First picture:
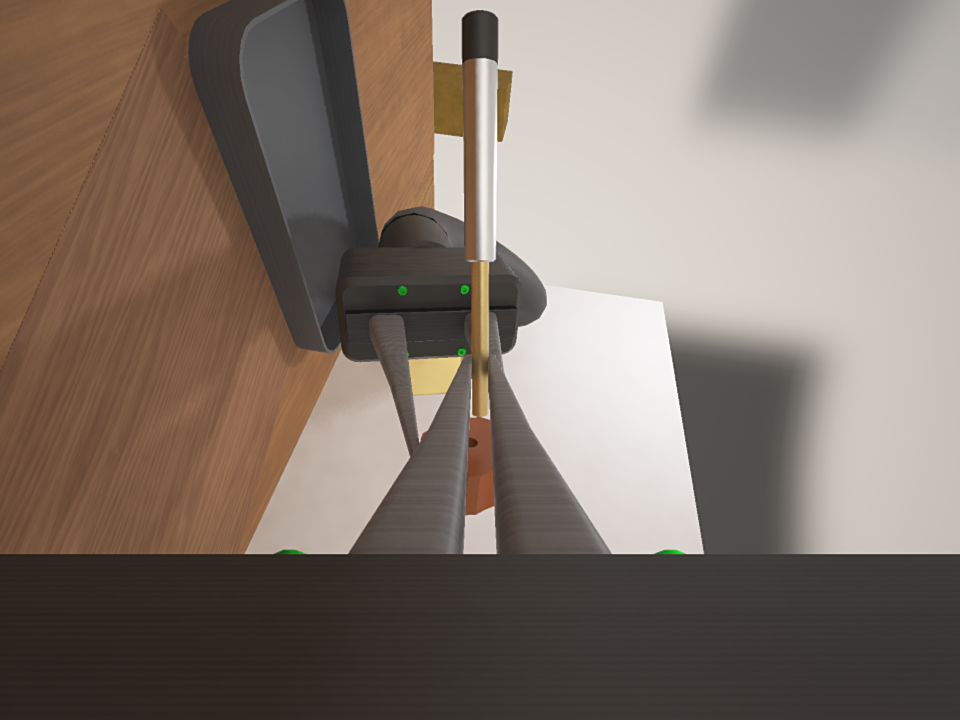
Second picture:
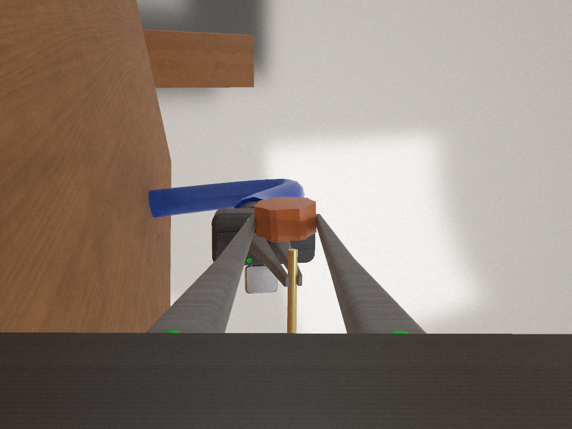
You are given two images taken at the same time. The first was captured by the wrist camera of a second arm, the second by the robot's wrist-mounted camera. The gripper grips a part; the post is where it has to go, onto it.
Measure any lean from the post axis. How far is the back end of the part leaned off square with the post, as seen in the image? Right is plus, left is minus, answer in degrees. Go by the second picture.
-2.9°
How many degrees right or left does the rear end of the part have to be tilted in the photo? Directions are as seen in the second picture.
2.9° right.
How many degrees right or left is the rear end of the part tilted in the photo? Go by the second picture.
2.9° left.
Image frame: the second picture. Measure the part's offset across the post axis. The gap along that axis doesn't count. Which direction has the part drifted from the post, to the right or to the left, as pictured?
It has drifted to the left.
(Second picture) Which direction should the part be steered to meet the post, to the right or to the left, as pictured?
It should be steered to the right.
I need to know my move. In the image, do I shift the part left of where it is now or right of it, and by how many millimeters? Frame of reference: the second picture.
Right of it, 4 mm
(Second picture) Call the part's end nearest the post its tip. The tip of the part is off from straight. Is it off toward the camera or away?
away
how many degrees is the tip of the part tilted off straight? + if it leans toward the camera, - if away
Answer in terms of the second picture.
-11.1°
